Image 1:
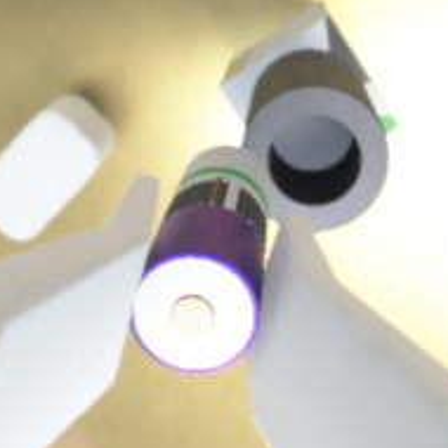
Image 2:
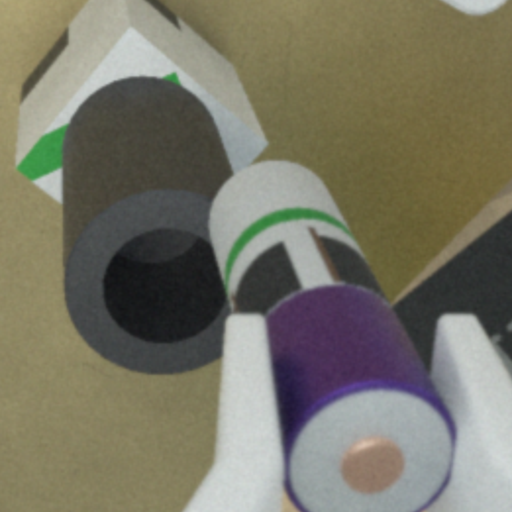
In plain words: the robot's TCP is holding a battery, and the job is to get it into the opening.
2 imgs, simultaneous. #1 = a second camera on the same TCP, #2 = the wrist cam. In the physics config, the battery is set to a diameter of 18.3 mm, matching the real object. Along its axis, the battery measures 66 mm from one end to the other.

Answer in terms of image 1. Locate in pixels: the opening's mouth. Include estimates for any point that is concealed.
[314, 160]
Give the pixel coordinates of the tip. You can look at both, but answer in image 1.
[226, 187]
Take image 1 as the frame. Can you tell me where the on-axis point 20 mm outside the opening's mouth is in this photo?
[317, 187]
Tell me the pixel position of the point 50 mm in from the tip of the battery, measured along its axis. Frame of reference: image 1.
[203, 276]
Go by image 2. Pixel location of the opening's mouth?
[165, 287]
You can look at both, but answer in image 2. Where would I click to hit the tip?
[271, 220]
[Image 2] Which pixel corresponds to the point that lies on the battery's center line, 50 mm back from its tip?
[340, 388]
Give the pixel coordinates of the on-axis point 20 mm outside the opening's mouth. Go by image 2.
[177, 350]
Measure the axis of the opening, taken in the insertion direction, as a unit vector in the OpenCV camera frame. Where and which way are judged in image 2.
[-0.08, -0.54, 0.84]
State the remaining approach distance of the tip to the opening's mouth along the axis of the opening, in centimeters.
0.02 cm
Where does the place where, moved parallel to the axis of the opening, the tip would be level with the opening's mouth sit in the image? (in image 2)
[270, 219]
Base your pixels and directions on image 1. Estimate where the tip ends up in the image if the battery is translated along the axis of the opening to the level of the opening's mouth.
[226, 187]
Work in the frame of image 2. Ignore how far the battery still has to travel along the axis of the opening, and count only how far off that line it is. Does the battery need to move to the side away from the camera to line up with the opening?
Yes
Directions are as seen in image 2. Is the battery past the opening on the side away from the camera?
No
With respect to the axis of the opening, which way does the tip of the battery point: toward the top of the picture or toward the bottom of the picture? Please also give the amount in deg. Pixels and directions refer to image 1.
Up, 0.5 degrees
